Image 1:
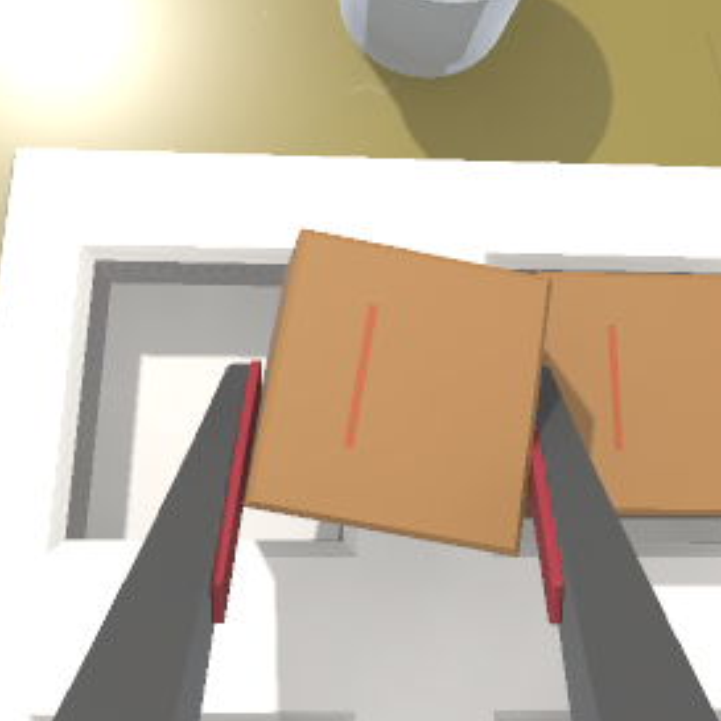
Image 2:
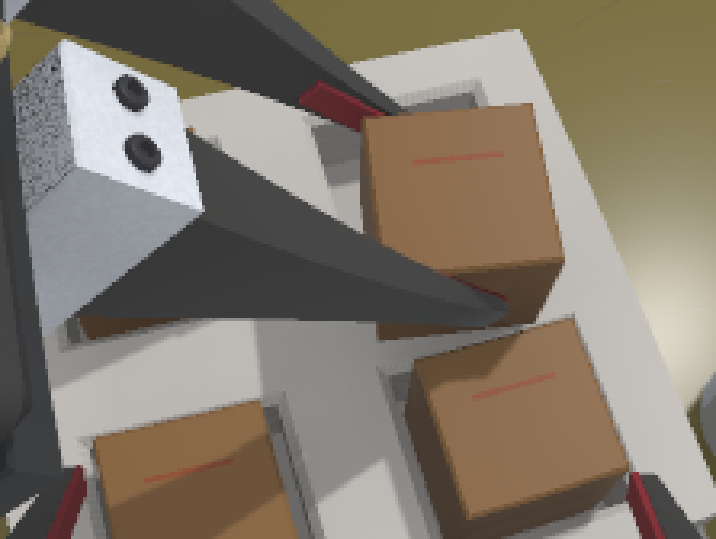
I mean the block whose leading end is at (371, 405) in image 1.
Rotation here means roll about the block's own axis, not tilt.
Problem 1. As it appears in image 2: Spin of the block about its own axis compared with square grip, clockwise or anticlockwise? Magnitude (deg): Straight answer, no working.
Clockwise, 9 degrees

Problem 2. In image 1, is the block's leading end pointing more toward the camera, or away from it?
Away

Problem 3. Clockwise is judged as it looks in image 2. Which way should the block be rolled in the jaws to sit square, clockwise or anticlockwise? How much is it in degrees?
Anticlockwise, 9 degrees
